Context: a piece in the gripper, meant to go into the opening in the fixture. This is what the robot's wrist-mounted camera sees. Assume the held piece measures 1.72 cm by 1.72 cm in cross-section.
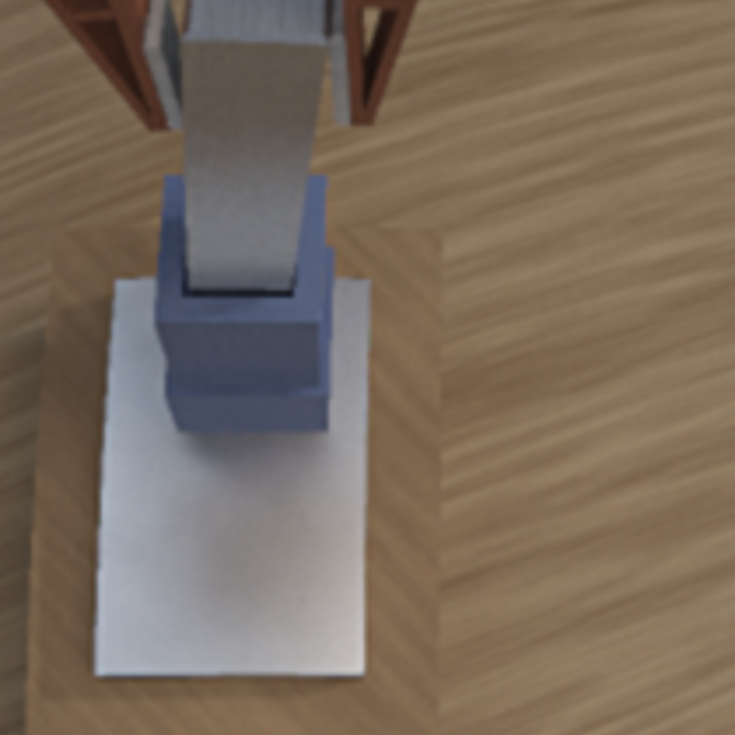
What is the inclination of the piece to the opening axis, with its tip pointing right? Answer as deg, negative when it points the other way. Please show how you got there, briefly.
Tip at (242, 246)
50 mm back along its center line: (251, 94)
If it were straight, that would be at (225, 98)
The difference has a component of 26.8 px right
At about 7.4 px/mm, that's 26.8 / 7.4 = 3.6 mm
Its rear end leans asin(3.6 / 50) = 4° that way, so its tip points left
Answer: -4
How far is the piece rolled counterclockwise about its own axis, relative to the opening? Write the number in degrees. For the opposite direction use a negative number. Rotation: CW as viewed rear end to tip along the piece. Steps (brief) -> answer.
Across its tip, its midline runs from (197, 245) to (287, 247)
Matched to the opening, that would run from (197, 244) to (287, 247)
So it's rolled about 0°
Answer: 0
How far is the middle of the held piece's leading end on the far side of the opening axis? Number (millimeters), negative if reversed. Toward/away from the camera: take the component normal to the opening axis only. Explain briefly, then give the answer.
Tip at (242, 246), opening at (240, 246)
Gap along the axis ≈ 2.3 mm
Pushed straight in, it lands at (243, 251)
Its miss has a component of 5.2 px to the near side
Scale that way ≈ 5.12 px/mm
Offset = 5.2 / 5.12 = 1.0 mm
Answer: -1.0
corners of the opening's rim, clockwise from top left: (189, 197), (299, 197), (294, 297), (181, 297)
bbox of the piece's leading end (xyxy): [194, 205, 289, 287]
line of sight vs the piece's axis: 25°
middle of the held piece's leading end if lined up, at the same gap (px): (240, 241)
